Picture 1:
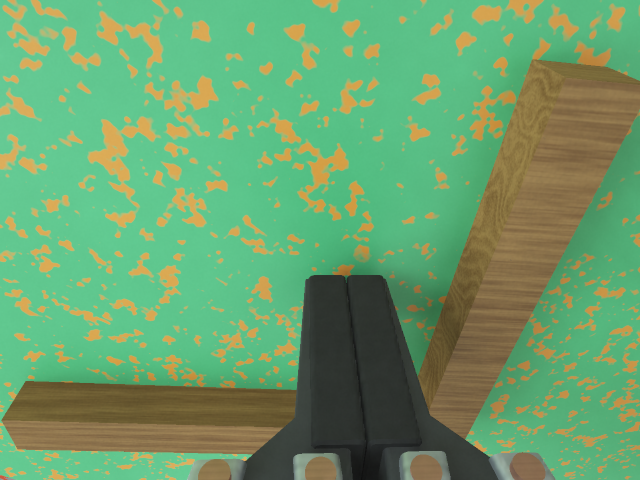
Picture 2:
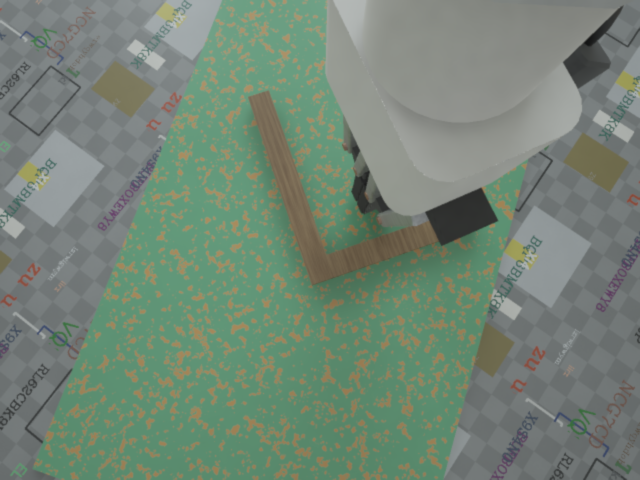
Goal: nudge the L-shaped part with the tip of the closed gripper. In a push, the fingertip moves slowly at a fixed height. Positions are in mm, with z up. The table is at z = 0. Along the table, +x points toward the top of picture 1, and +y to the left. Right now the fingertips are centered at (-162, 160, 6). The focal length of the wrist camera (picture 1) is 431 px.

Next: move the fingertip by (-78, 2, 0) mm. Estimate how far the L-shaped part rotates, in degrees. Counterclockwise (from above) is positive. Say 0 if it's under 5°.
0

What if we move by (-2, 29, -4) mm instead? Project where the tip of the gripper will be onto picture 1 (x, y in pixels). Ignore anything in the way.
(229, 307)
